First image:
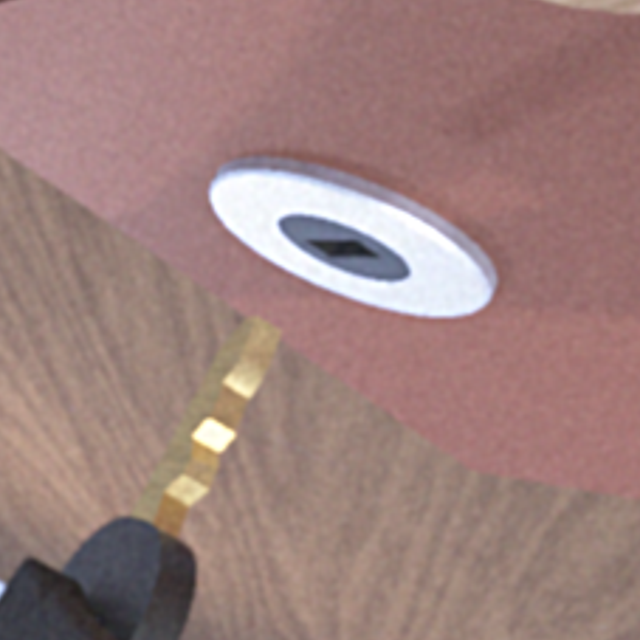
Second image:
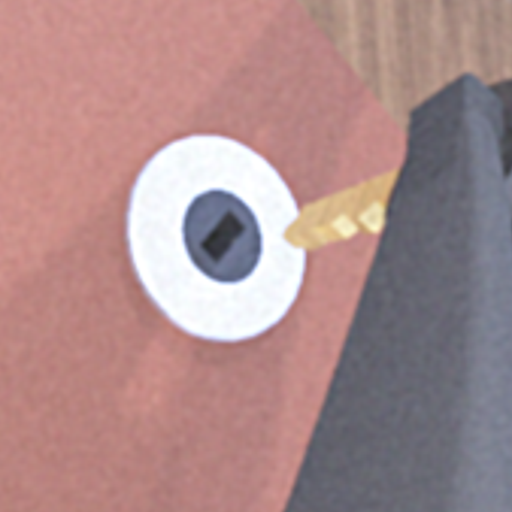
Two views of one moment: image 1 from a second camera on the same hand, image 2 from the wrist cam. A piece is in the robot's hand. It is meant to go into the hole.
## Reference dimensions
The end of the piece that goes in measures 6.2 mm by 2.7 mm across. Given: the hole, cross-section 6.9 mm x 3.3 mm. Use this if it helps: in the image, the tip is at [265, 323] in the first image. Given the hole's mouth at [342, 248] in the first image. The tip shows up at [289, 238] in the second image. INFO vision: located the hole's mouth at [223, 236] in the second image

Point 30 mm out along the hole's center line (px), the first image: [191, 550]
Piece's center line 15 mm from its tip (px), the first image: [184, 475]
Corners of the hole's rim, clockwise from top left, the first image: [303, 239], [356, 238], [383, 257], [329, 257]
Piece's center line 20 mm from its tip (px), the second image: [402, 194]
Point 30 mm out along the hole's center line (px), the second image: [381, 178]
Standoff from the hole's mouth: 9.5 mm
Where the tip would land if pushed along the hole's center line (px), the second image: [242, 254]
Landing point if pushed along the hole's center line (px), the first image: [313, 228]
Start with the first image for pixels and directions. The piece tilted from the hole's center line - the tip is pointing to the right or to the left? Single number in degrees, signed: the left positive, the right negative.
-1.4
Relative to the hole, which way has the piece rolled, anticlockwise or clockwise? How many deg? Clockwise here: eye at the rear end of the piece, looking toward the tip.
11.9 degrees anticlockwise
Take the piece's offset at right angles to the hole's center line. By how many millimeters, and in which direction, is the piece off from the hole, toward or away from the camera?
1.7 mm toward the camera
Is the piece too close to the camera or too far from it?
Too close
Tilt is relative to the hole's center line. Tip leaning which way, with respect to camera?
Toward the camera.
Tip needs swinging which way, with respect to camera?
Away from the camera.
